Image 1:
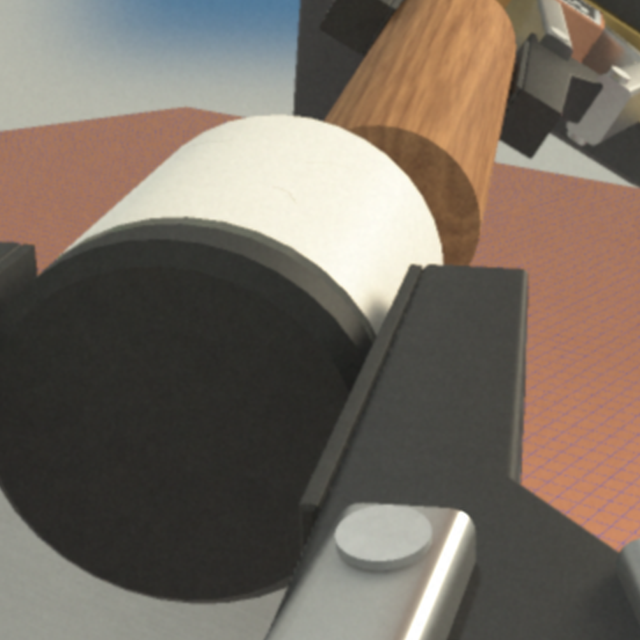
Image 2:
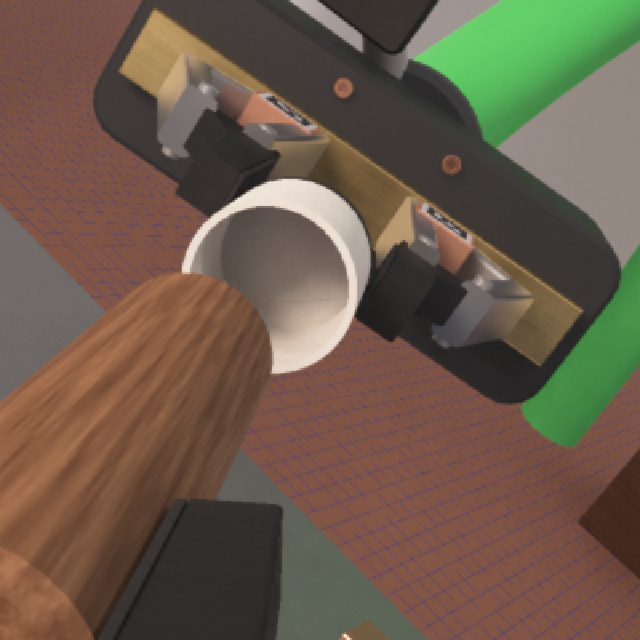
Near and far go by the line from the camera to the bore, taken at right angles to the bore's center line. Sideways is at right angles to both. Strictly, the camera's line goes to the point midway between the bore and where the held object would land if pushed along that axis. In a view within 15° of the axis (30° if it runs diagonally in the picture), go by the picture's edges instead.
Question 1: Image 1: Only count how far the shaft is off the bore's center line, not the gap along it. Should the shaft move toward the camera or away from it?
toward

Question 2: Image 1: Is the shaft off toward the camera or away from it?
away

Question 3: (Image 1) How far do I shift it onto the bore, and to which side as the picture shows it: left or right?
6.3 mm to the left

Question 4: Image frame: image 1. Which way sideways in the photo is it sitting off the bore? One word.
right

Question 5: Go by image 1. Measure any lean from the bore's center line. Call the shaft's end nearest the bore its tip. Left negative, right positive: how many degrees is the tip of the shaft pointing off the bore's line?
2°

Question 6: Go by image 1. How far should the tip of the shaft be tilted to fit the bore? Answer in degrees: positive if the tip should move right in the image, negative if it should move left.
-2°
